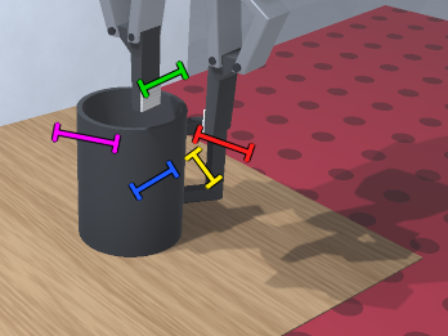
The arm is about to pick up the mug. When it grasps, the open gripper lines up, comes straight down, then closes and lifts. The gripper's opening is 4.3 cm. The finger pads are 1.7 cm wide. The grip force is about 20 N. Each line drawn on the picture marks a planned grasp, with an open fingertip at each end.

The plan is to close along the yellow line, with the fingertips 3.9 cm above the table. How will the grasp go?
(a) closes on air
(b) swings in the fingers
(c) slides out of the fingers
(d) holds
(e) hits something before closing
d
